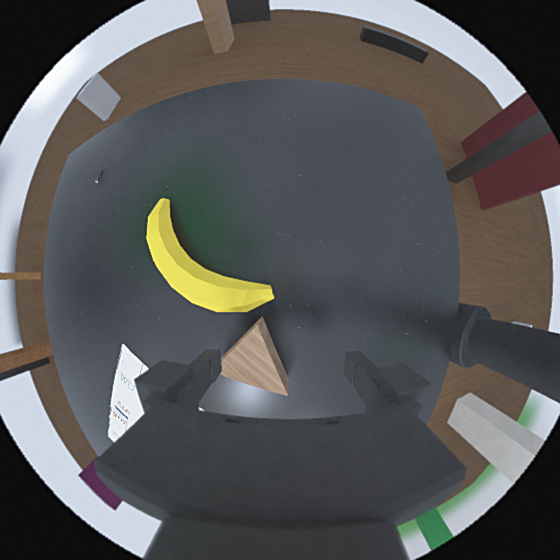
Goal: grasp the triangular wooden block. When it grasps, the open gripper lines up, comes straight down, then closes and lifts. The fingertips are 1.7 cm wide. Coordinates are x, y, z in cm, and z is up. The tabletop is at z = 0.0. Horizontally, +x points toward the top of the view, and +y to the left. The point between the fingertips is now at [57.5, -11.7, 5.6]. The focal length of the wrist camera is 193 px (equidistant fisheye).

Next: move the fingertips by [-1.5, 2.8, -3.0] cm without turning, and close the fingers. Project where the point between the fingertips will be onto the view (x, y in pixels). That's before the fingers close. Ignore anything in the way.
[250, 363]

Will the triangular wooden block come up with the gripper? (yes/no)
yes
